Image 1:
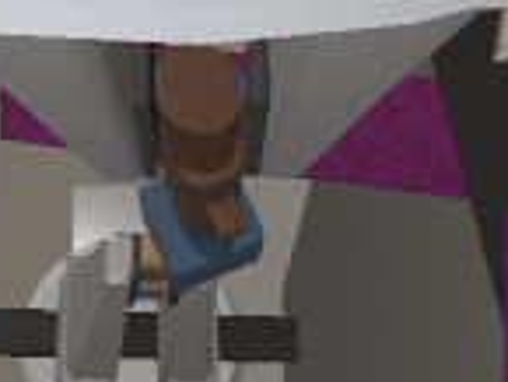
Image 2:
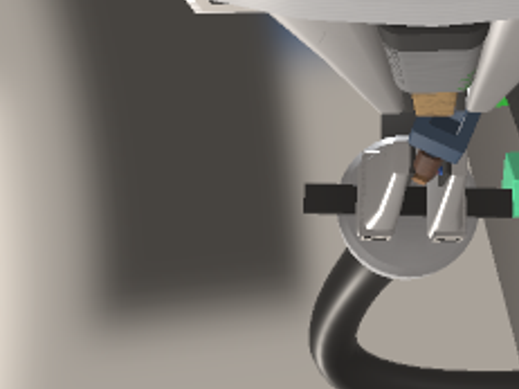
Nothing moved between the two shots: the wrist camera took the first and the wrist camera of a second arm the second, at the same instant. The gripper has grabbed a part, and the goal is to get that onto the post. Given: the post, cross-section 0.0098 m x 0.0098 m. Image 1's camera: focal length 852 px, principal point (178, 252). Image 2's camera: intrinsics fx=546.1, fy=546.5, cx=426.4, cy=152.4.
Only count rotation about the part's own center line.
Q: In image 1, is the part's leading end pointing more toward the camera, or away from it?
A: away
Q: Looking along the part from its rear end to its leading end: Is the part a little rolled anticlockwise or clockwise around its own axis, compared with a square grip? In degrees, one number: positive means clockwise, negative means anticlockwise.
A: -23
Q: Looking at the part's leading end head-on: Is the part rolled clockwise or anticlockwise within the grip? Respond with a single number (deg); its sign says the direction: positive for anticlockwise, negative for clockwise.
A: -23
